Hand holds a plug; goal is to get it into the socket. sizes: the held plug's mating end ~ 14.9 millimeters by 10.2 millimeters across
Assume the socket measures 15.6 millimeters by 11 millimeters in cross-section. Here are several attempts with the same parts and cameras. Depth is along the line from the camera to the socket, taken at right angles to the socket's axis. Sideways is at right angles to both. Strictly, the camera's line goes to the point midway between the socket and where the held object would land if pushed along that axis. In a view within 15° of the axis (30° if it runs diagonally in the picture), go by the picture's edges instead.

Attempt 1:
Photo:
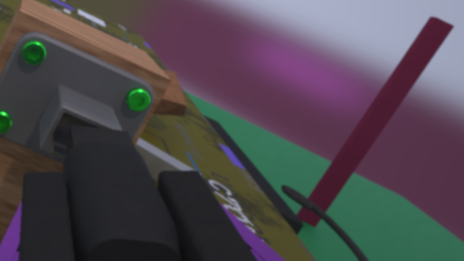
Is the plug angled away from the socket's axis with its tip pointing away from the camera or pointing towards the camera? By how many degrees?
Towards, 1°

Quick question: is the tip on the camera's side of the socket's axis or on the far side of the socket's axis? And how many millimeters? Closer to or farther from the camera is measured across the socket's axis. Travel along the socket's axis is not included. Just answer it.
Far side, 1.4 mm

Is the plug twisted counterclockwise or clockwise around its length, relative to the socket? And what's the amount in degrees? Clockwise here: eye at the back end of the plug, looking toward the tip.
Counterclockwise, 18°

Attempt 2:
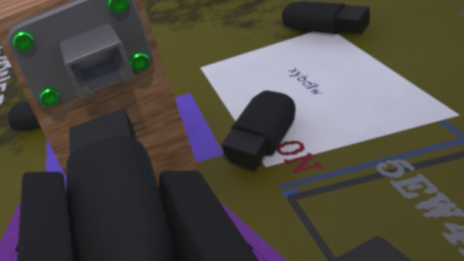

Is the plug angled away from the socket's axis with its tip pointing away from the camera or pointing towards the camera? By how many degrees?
0°

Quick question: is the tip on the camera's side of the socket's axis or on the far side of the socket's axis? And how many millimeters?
Far side, 3.1 mm

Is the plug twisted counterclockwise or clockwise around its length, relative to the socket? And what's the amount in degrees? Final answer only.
Counterclockwise, 4°
